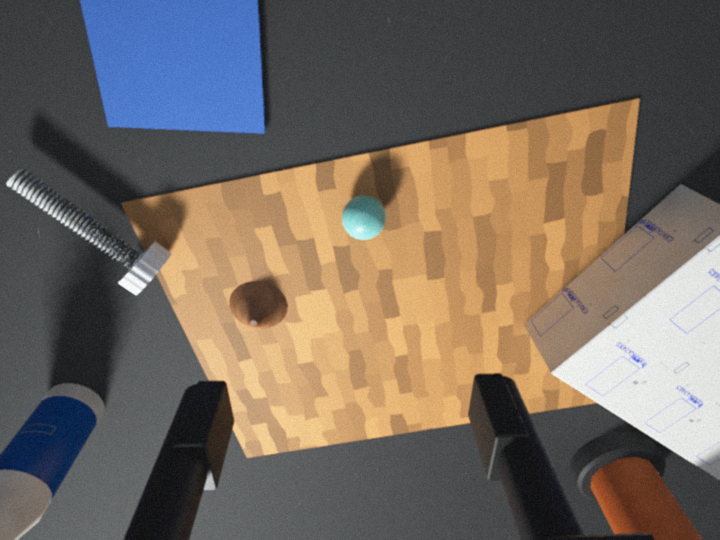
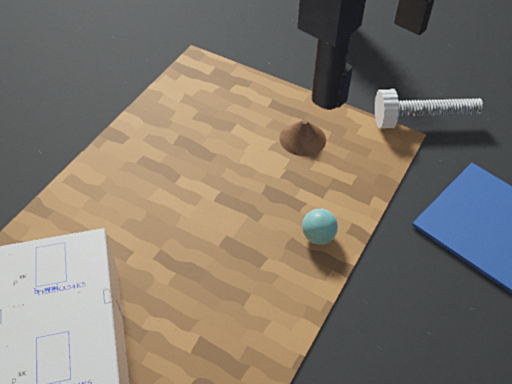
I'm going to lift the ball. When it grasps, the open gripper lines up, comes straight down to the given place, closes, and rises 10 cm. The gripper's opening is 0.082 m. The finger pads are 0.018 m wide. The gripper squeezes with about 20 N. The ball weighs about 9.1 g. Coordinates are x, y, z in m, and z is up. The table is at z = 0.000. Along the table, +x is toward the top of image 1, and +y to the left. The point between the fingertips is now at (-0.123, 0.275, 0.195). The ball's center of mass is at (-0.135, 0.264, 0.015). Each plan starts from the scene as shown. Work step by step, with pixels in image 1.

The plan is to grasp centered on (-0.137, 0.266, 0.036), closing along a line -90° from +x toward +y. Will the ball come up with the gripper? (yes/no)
Open fingertips: (299, 234) and (423, 232)
Their height above the table: 0.036 m
Way in: clear.
Between the pads: nothing. They close 0.006 m short of it.
Answer: no

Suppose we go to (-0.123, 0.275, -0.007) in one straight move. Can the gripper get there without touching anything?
Path of the gripper's tip: (351, 398) to (347, 191)
Height above the table: 0.195 m to -0.007 m
After 0.196 m, a finger hits the table at (406, 180).
Answer: No.

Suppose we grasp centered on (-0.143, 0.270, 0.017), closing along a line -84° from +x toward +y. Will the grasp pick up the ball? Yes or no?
Open fingertips: (297, 235) and (413, 223)
Their height above the table: 0.017 m
Way in: clear.
The fingers overlap it by 0.014 m from their tips.
Width at the pads: 0.029 m
Once gripped, the pads press on it about 10° from head-on.
Weight: about 9.1 g
Center of mass: (363, 217), 0.007 m horizontally from the middle of where it's gripped
The pads can hold that.
Answer: Yes
